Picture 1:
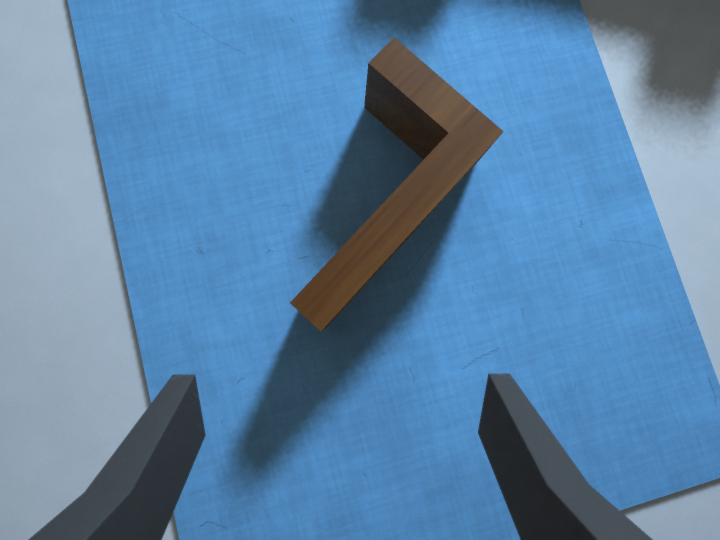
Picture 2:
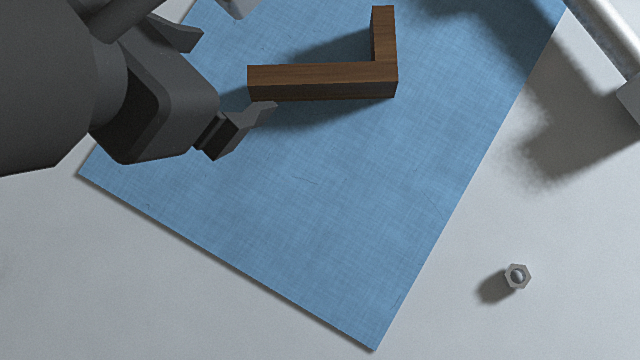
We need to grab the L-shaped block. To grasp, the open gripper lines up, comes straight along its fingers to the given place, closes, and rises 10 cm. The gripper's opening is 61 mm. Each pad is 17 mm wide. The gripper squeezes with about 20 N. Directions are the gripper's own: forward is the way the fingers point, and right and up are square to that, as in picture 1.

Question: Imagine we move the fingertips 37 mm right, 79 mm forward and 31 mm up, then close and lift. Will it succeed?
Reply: No.
